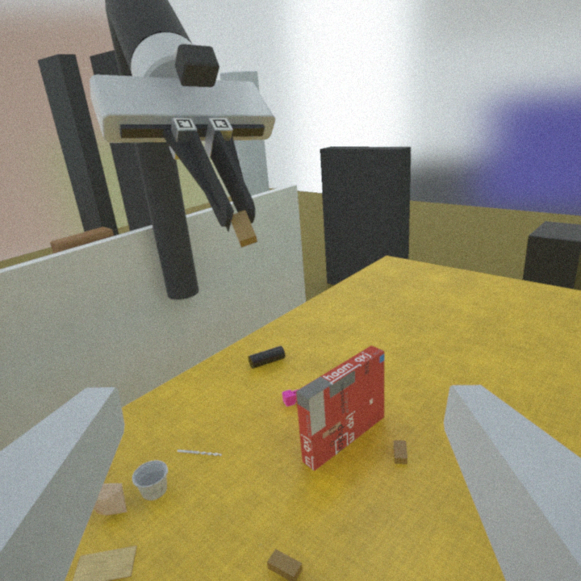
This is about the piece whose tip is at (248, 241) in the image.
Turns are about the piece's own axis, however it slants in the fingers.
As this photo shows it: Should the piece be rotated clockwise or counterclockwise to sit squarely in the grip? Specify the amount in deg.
Clockwise, 23°
